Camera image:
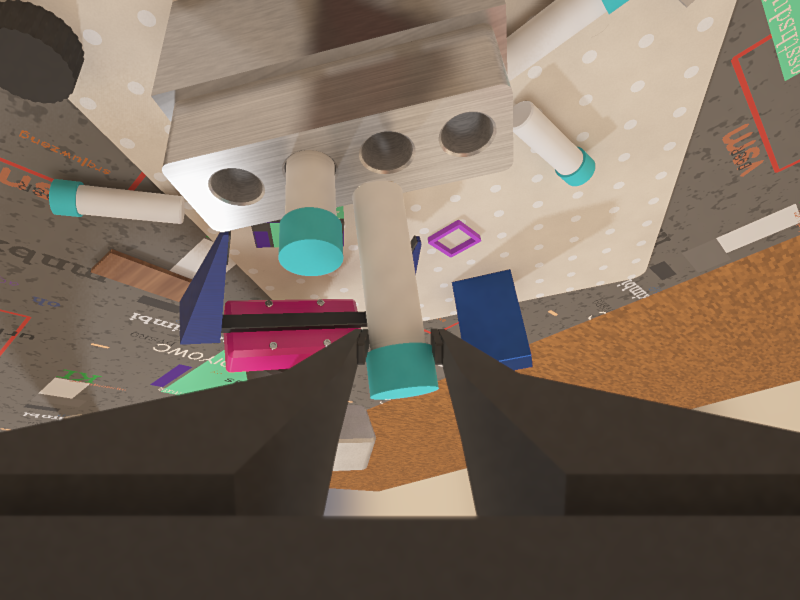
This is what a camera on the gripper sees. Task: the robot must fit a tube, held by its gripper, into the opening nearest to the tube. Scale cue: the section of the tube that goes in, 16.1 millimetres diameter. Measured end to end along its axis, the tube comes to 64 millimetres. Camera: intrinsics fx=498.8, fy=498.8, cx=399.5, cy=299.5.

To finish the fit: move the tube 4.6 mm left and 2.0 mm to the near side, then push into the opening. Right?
No. That move goes the wrong way. Tilt the tube's rear end 11 degrees to the near side, pivoting on its tip. Shift the tube 4.6 mm right and 2.0 mm to the near side. Then push it straight in.
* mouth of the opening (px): [387, 153]
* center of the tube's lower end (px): [377, 192]
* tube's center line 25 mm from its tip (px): [386, 263]
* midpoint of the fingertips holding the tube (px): [400, 337]
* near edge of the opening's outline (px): [385, 133]
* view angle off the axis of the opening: 44 degrees
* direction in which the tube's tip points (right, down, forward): [-0.13, -0.94, 0.31]
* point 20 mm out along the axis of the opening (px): [392, 200]

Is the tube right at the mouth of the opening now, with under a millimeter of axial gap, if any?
no
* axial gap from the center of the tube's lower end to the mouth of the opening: 14.3 mm
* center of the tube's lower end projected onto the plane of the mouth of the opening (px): [374, 159]
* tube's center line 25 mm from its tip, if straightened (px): [383, 256]
